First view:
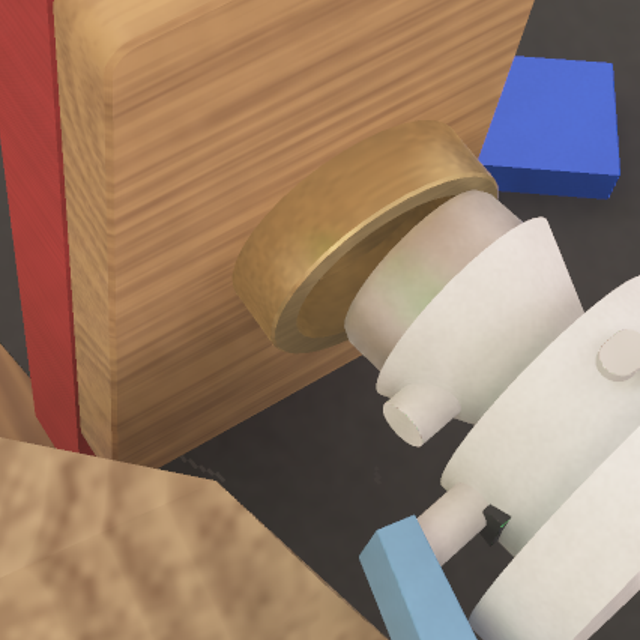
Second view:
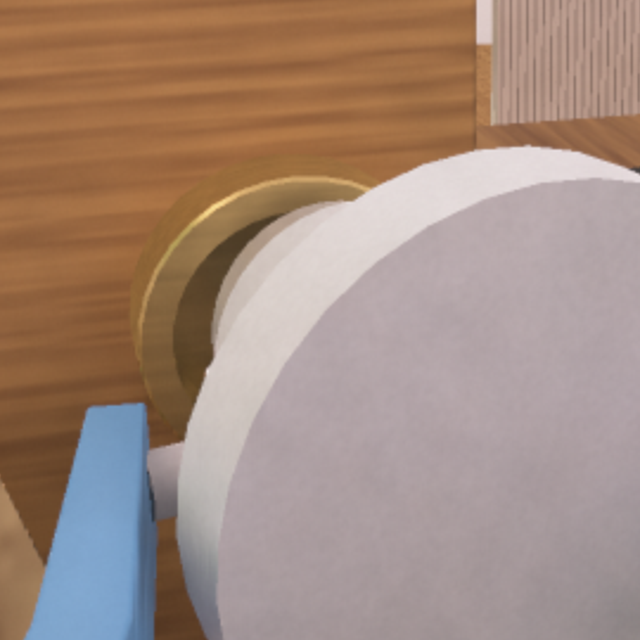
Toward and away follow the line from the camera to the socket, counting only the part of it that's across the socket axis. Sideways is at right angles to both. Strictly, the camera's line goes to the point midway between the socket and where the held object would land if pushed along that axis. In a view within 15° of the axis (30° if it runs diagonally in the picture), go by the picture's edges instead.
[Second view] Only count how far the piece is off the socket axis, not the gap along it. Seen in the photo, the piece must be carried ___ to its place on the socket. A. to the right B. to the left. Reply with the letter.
B
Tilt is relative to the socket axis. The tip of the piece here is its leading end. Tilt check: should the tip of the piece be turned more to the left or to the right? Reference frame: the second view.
right
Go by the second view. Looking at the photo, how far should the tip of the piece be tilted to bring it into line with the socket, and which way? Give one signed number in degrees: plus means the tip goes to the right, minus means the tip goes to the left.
9.0°
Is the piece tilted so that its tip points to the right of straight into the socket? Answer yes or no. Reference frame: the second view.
no
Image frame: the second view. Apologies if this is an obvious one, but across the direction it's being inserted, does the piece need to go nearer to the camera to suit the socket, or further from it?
further
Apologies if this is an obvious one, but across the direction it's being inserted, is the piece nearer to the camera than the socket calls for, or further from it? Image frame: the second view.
nearer
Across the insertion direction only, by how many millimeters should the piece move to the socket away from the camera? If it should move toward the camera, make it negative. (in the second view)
+1.8 mm
